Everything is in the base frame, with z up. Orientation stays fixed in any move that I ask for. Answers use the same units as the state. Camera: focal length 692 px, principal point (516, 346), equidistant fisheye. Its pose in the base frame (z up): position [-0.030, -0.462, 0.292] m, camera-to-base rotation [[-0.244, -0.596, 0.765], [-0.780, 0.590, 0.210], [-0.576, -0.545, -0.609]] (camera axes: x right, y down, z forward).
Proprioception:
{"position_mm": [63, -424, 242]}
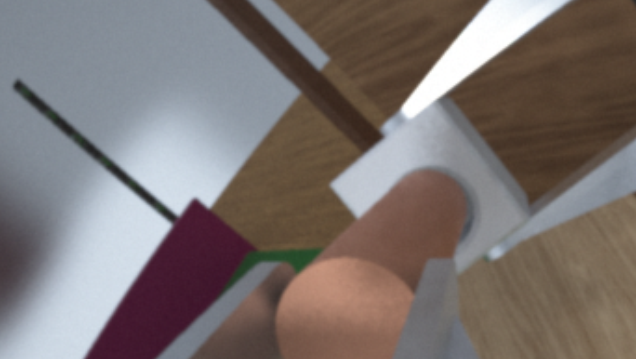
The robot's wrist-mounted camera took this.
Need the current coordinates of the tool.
[63, -424, 242]
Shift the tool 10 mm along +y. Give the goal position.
[63, -414, 242]
